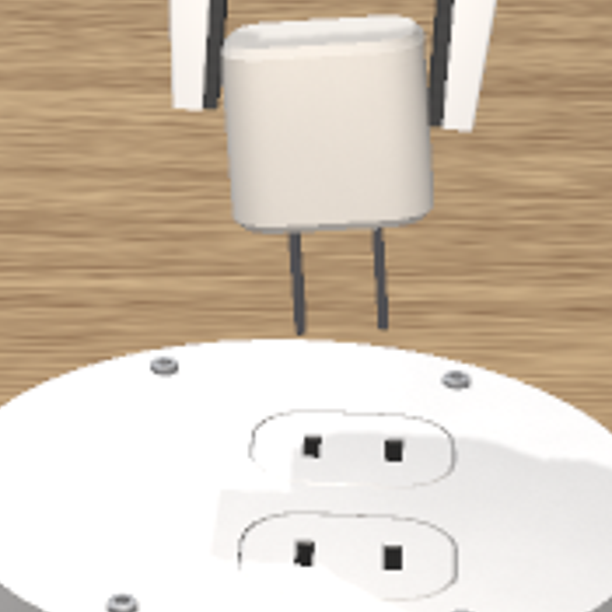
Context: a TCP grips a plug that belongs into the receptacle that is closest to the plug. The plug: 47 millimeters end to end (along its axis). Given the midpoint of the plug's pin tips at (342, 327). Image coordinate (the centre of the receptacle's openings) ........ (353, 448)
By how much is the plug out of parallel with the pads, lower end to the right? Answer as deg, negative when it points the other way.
+8
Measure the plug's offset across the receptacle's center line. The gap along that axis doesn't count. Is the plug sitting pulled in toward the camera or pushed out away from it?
Pushed out away from the camera, 4 mm.
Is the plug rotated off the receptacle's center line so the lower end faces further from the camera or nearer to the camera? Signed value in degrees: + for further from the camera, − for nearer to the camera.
-7
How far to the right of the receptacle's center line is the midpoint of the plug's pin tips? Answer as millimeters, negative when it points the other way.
-2
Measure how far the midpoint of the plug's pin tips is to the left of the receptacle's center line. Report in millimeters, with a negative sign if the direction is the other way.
+2
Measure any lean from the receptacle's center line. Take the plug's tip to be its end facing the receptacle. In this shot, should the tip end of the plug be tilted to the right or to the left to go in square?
It should be tilted to the left.
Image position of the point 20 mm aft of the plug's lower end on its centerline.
(333, 201)
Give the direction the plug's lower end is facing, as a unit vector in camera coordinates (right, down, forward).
[0.07, 0.97, 0.23]
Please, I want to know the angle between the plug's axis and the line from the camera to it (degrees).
73
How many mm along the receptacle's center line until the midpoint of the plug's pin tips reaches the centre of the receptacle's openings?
18 mm
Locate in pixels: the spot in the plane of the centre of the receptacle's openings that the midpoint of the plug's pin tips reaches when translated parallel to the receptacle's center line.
(337, 435)
